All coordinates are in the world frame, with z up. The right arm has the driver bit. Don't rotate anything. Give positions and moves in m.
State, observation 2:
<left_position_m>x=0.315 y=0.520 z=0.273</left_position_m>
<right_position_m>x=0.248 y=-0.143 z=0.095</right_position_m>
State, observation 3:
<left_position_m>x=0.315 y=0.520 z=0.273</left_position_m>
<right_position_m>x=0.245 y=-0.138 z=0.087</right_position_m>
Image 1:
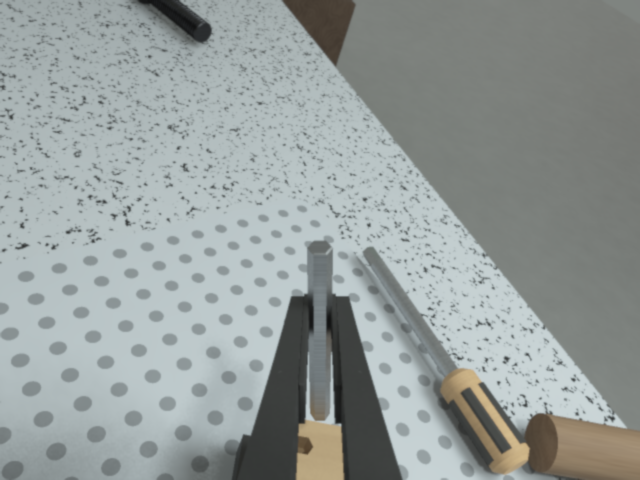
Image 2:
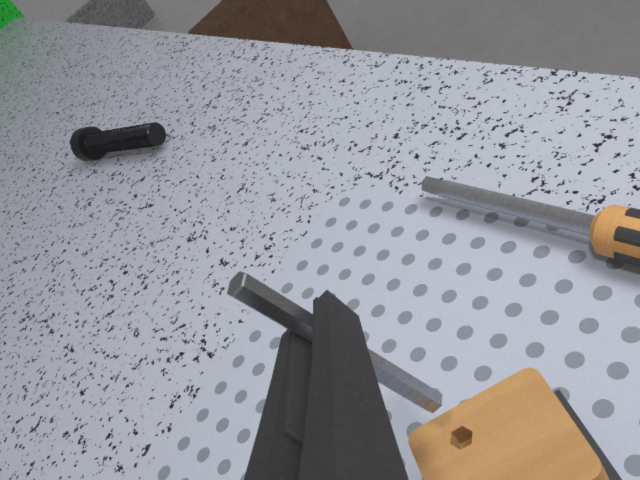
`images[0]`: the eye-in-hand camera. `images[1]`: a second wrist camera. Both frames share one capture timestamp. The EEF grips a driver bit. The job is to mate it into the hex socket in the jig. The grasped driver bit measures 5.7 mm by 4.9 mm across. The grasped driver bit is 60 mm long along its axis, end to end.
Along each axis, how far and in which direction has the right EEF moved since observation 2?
x=-0.003 y=0.005 z=-0.008
